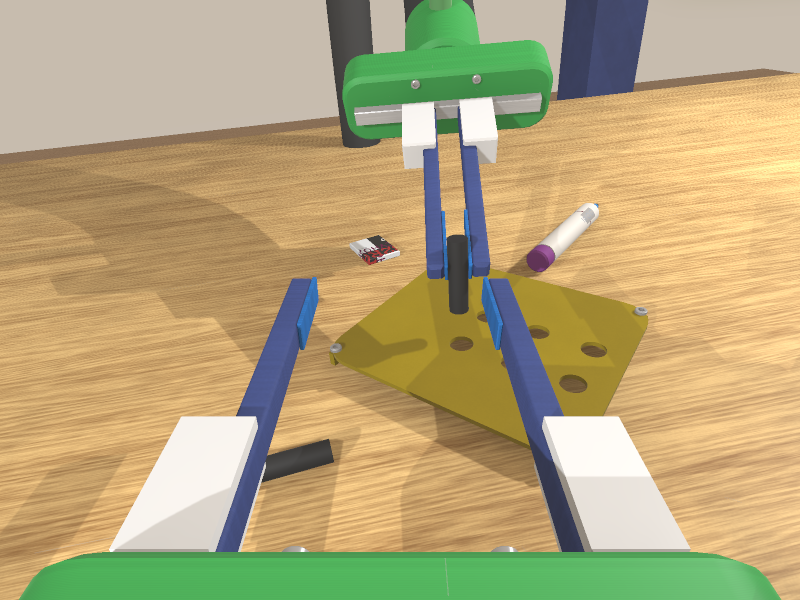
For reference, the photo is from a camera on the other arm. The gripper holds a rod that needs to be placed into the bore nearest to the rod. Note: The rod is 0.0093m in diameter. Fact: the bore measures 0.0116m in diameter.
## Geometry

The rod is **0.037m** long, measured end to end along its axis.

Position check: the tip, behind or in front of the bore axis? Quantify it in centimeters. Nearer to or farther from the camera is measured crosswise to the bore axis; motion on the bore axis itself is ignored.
Behind, 0.68 cm
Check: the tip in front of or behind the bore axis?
Behind
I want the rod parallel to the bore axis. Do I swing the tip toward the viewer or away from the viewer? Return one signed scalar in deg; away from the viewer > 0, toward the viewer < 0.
+1.2
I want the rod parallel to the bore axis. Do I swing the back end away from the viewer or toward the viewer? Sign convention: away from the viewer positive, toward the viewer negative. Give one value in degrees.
-1.2
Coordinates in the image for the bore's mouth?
(461, 343)
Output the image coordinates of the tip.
(459, 309)
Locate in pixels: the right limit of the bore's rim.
(473, 343)
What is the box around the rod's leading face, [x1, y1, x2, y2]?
[449, 304, 468, 314]
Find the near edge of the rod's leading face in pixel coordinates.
(459, 314)
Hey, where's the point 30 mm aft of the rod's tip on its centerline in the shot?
(457, 252)
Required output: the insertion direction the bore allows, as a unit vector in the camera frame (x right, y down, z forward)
[0.07, 0.84, 0.53]
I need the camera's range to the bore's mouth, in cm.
23.8 cm
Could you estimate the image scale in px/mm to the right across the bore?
2.1
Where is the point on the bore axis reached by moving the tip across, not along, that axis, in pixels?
(461, 317)
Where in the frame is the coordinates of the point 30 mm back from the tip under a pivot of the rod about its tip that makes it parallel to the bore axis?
(458, 253)
